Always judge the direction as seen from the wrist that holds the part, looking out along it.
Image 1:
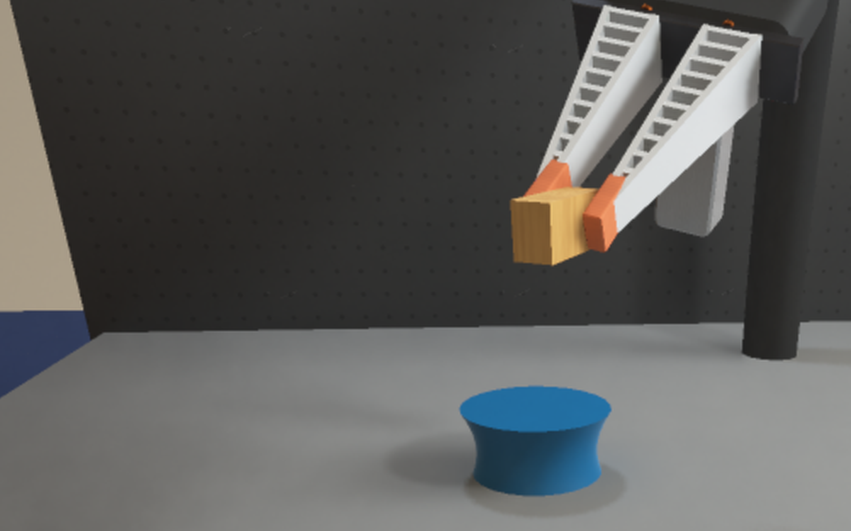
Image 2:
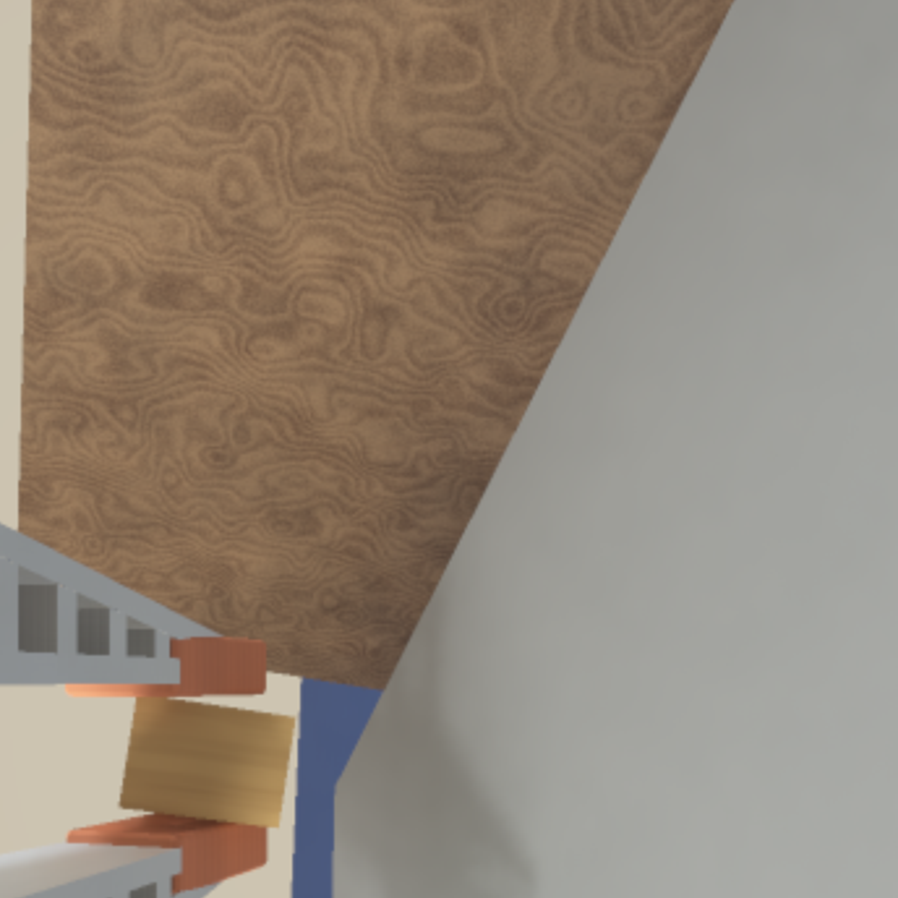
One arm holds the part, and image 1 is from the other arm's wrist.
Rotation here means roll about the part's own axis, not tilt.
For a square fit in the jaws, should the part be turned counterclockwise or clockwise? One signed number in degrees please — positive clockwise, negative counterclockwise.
-9.0
